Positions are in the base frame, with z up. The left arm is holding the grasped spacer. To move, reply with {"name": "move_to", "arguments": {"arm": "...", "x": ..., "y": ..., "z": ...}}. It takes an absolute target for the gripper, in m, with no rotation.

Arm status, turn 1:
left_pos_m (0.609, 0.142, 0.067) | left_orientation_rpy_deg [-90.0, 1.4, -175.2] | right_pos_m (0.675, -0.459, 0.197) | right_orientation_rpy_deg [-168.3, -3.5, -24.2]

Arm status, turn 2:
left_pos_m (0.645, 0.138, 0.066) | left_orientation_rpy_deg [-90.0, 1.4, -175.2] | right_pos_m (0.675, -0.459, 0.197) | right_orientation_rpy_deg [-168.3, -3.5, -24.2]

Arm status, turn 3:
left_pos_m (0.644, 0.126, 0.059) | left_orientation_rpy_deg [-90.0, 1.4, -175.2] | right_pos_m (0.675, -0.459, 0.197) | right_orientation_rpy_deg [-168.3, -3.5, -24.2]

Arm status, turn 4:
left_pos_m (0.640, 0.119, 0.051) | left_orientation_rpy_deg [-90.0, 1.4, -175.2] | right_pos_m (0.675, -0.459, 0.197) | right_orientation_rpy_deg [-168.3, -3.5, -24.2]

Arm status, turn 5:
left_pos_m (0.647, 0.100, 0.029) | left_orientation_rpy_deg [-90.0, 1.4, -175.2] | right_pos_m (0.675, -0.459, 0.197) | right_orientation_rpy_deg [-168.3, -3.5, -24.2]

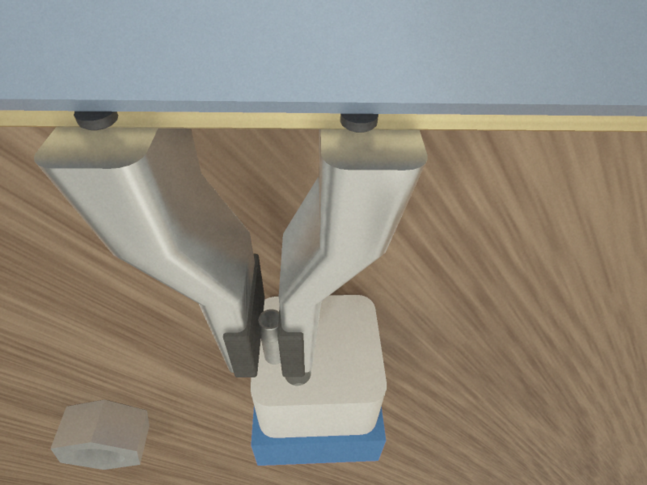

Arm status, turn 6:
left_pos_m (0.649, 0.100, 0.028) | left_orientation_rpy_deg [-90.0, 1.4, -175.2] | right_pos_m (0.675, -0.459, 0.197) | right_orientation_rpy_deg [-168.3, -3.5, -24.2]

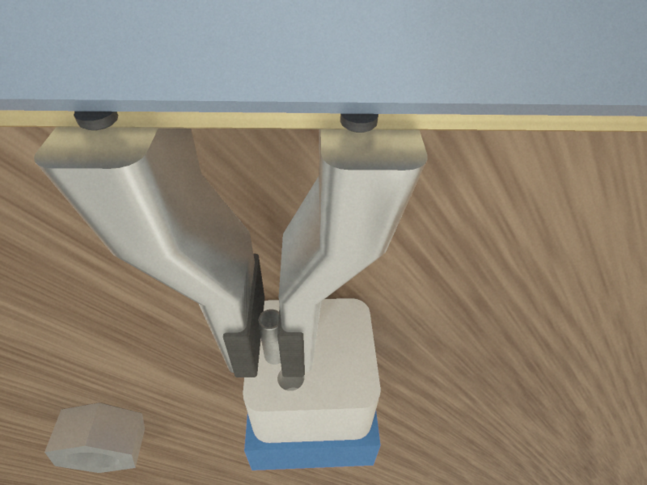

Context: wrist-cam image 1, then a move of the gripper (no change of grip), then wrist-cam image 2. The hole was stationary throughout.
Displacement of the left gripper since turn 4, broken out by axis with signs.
(0.009, -0.019, -0.023)

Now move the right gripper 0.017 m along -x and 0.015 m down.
{"name": "move_to", "arguments": {"arm": "right", "x": 0.658, "y": -0.459, "z": 0.182}}
